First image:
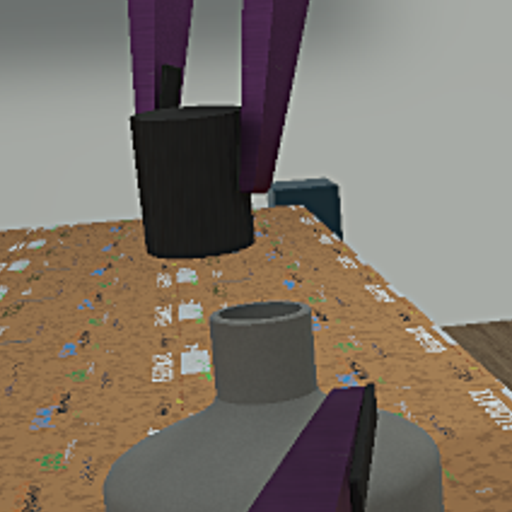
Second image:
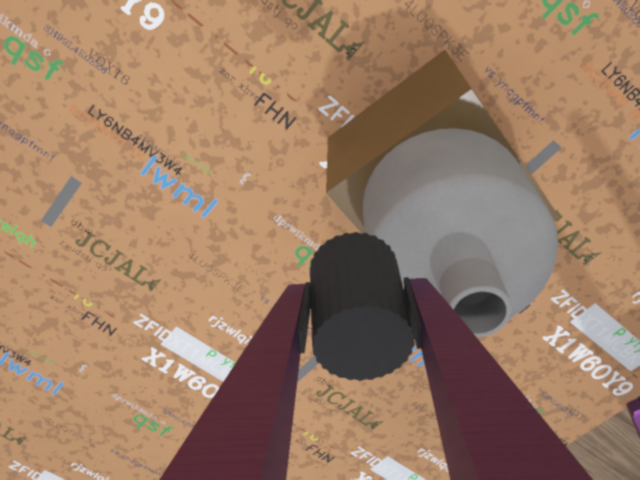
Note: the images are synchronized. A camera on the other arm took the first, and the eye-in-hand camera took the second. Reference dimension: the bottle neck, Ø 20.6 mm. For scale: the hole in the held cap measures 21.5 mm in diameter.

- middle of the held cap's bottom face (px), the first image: (201, 245)
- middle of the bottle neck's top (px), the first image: (260, 311)
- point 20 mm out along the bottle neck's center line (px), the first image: (251, 212)
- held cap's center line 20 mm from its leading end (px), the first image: (191, 161)
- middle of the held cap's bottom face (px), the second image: (353, 268)
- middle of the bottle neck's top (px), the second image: (479, 313)
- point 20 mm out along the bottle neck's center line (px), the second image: (493, 355)
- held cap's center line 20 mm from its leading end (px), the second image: (359, 314)
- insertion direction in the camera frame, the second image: [0.03, -0.51, 0.86]
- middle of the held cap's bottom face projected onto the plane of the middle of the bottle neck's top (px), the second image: (352, 253)
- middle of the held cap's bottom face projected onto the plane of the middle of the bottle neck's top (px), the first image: (204, 278)

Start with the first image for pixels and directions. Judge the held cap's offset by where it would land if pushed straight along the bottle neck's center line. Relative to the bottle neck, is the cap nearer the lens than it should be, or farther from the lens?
Farther

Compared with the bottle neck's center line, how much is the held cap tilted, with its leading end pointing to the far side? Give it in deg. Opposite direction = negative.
5

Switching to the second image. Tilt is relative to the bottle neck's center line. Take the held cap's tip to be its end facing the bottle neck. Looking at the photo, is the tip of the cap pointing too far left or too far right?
It's pointing too far left.

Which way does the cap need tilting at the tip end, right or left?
Right
